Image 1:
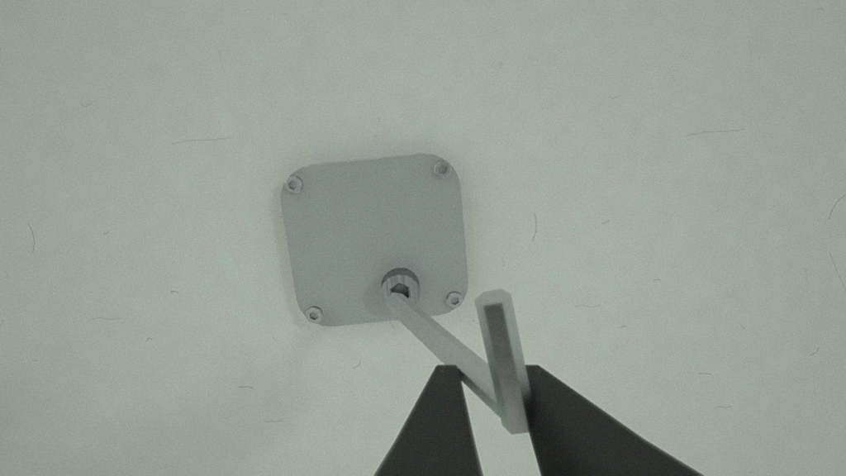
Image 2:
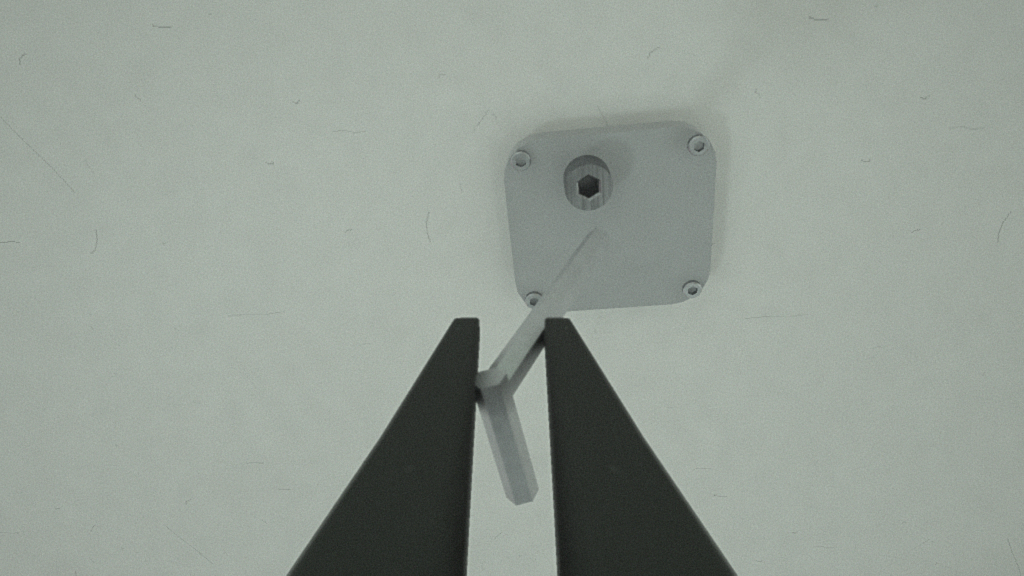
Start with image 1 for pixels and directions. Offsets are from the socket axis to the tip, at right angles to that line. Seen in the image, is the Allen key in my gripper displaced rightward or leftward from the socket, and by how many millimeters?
Leftward, 1.6 mm

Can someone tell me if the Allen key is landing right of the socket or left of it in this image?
It's landing left of it.

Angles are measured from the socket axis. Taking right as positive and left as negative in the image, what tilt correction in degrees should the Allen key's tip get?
21°

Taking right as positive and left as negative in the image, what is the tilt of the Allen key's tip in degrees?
-21°

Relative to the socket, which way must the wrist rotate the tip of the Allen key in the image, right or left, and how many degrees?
Right, 21 degrees

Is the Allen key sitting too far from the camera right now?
No

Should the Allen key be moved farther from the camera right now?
Yes

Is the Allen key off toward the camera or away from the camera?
toward the camera

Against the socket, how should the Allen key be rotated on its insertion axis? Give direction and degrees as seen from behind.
Clockwise 8°

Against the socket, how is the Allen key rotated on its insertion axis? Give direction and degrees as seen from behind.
Anticlockwise 8°

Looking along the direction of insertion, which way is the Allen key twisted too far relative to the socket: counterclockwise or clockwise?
counterclockwise

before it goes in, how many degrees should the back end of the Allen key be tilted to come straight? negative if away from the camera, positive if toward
-2°
